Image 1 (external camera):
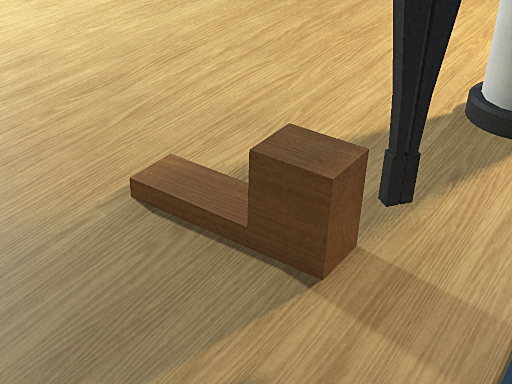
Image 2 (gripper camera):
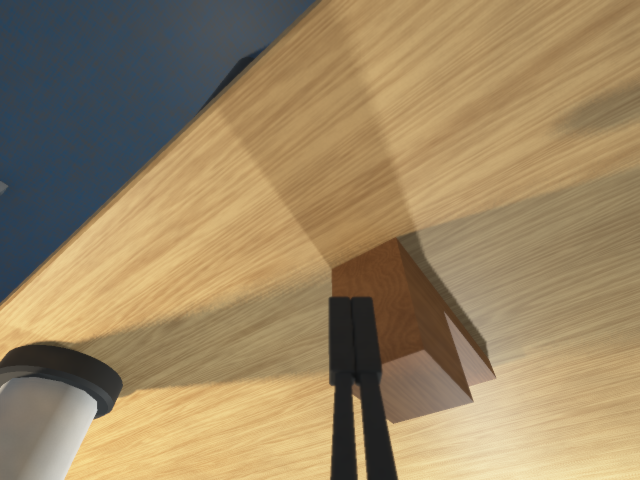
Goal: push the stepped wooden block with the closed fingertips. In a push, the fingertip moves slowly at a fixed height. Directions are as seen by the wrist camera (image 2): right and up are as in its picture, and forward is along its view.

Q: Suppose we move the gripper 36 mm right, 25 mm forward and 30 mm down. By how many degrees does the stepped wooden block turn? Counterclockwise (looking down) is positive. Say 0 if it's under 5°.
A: -10

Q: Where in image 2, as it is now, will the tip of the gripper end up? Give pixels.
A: (425, 360)

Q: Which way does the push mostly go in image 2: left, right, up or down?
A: right

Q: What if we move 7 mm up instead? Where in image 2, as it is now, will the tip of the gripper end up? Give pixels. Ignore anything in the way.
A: (349, 286)

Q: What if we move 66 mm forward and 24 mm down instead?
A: (339, 324)

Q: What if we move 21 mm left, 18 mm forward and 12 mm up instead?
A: (297, 268)

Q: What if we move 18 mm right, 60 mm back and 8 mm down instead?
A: (463, 399)

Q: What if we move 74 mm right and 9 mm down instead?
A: (542, 328)

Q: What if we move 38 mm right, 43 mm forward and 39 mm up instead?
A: (417, 211)
